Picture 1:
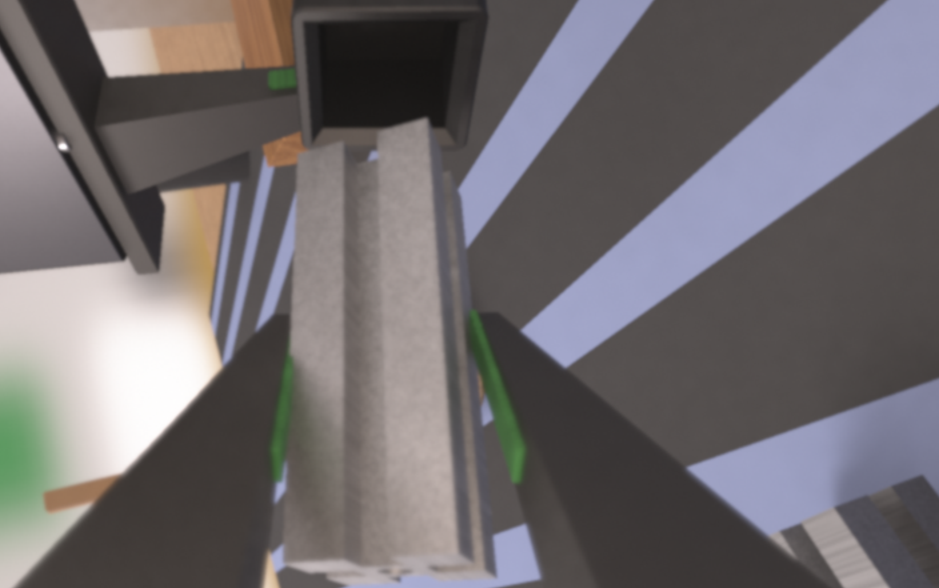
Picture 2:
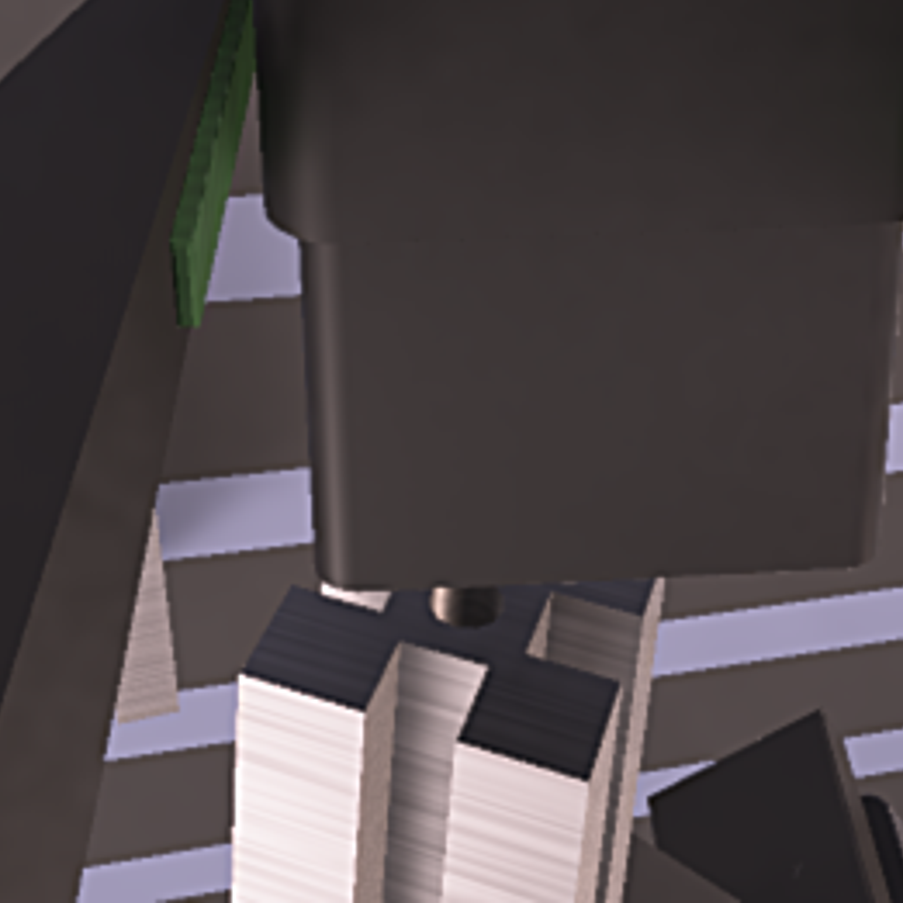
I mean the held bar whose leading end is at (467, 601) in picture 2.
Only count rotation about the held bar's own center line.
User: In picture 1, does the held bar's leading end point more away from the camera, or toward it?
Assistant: Away

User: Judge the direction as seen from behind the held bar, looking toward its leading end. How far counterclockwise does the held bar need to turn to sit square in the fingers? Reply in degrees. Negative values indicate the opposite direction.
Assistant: -21

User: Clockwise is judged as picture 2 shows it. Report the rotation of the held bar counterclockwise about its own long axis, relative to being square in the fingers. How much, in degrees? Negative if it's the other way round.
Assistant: -21

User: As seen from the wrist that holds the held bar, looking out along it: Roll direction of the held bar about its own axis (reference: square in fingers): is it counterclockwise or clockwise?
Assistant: Counterclockwise

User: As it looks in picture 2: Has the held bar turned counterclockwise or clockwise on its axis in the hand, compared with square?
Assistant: Clockwise
